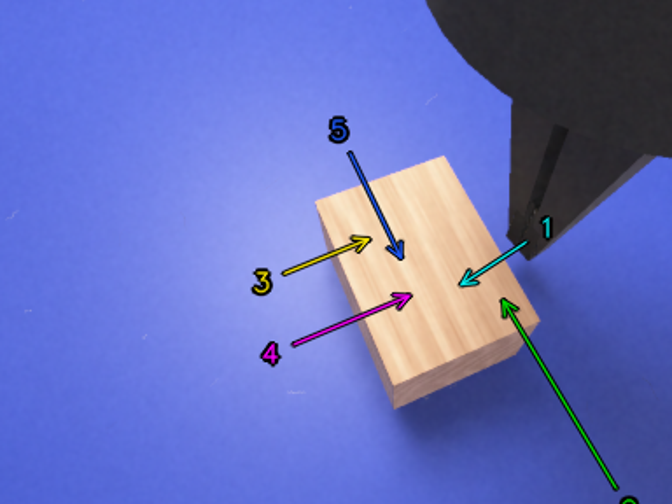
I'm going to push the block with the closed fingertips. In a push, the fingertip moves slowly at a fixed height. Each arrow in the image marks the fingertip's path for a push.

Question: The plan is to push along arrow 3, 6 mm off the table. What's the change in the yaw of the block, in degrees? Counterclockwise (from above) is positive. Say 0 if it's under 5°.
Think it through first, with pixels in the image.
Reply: The push goes from [284, 273] to [368, 239].
In the image, it goes mostly right.
The center of mass is at [419, 281]. Projected to the push's height, it's at [417, 293].
The push's line passes above the center of mass.
Pushing right, above the center of mass, turns it clockwise.
Answer: -25
